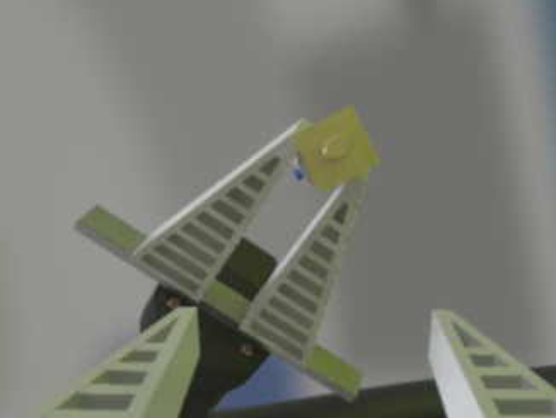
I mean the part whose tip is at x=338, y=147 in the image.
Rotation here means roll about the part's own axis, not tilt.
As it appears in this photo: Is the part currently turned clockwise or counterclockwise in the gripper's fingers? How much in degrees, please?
clockwise, 28.6 degrees
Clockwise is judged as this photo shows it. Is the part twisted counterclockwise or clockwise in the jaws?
clockwise
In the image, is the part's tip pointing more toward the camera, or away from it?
toward
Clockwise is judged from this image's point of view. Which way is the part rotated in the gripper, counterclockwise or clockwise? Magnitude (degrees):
clockwise, 28.6 degrees
